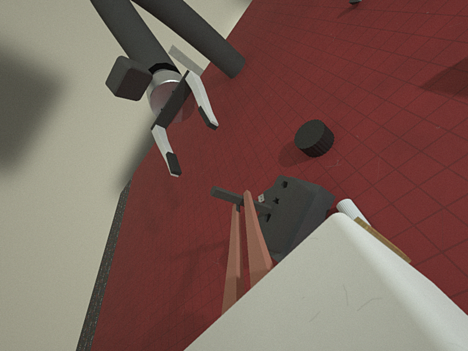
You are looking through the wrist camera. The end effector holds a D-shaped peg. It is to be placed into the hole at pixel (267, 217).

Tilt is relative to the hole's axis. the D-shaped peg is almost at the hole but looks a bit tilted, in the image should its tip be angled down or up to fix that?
its tip should be angled down.
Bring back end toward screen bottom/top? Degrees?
Toward screen top, 5°
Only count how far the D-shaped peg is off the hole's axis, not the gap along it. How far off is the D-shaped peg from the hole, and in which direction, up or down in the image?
7.6 mm up
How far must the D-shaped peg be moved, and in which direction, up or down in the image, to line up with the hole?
7.6 mm down
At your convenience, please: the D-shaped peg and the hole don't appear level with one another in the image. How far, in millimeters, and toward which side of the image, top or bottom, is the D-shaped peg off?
Toward the top, 7.6 mm
